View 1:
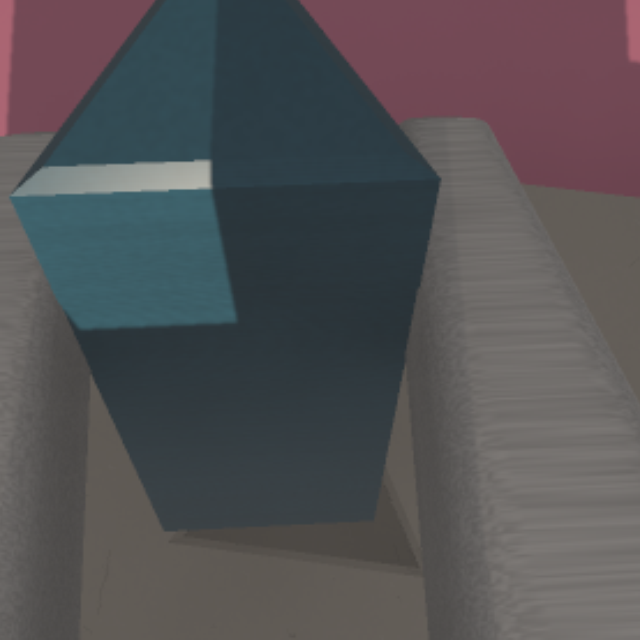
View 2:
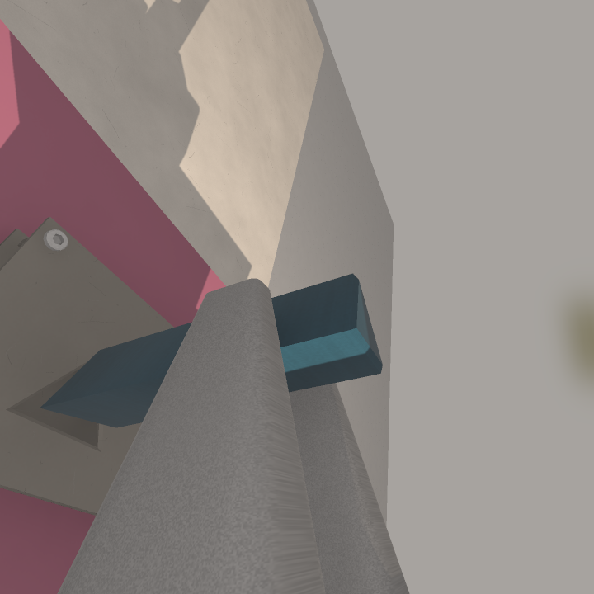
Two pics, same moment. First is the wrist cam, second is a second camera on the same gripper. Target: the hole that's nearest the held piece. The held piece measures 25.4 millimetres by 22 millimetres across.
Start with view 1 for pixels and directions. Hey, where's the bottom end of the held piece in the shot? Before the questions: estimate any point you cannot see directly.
(268, 467)
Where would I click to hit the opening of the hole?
(309, 479)
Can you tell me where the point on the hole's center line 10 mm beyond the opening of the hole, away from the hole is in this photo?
(308, 474)
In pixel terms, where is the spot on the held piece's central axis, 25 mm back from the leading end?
(261, 403)
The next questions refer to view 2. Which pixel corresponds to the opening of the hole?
(76, 402)
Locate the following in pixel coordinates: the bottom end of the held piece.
(85, 394)
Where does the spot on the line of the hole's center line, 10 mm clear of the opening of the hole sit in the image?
(96, 402)
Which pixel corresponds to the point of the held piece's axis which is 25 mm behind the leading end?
(148, 378)
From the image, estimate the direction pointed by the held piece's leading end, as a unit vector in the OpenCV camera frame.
[-0.91, 0.27, 0.33]
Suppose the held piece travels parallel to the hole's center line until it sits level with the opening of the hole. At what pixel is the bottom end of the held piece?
(64, 394)
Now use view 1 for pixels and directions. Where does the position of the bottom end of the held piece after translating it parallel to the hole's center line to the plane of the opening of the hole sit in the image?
(272, 472)
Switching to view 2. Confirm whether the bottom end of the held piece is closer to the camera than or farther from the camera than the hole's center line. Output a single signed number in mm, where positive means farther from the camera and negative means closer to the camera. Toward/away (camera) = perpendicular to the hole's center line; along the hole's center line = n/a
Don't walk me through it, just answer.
-4.6
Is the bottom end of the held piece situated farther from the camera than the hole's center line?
No
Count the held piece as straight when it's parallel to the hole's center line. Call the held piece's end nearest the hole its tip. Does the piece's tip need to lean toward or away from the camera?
It needs to lean away from the camera.
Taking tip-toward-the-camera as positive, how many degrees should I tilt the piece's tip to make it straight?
-4 degrees
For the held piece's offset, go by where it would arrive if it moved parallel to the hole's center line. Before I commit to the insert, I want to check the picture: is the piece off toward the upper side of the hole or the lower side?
It's off toward the upper side in the picture.
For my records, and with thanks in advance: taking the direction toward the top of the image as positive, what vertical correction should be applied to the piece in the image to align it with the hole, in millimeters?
-2.3 mm
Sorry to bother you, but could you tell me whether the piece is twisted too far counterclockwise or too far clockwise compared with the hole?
Counterclockwise
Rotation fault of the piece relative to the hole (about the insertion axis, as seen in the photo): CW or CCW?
CCW
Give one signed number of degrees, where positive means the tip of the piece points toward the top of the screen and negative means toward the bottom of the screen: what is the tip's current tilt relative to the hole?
-10
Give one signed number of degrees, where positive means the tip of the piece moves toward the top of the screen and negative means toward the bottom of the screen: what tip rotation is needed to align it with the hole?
10
